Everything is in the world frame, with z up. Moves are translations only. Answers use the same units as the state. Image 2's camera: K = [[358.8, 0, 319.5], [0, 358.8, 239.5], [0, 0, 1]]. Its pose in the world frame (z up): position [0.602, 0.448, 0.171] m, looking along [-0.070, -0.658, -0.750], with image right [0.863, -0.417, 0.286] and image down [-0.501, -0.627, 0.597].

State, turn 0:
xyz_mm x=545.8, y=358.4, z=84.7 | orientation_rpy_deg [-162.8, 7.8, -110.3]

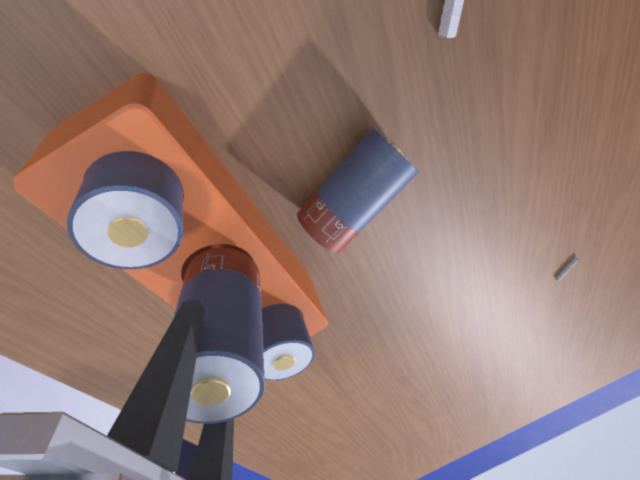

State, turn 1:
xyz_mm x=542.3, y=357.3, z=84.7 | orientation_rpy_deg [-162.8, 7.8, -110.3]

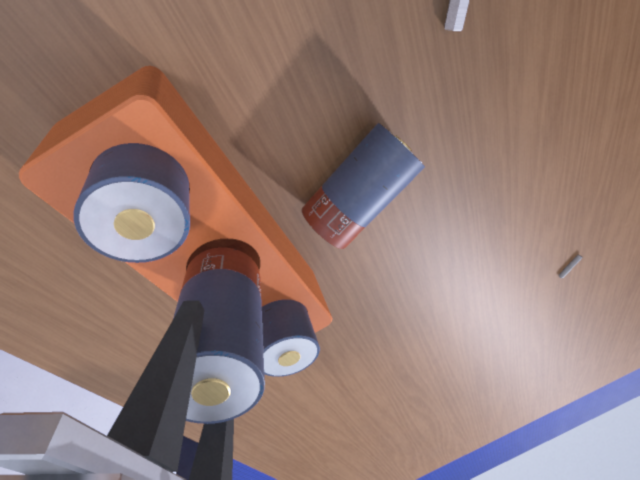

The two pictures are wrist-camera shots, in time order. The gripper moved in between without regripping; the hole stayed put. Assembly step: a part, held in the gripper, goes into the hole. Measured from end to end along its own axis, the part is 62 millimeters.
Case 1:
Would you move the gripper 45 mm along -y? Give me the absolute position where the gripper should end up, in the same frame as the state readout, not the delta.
x=542.3, y=312.3, z=84.7
